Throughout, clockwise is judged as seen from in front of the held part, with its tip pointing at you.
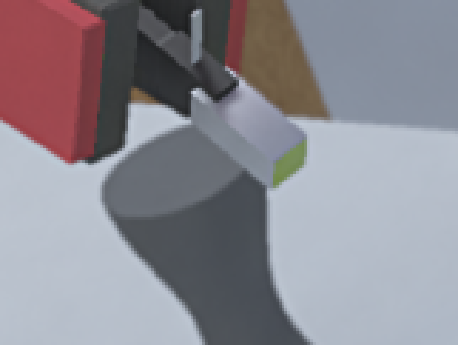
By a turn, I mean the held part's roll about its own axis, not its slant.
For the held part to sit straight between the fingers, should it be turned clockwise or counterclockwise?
clockwise
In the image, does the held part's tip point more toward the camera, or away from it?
toward
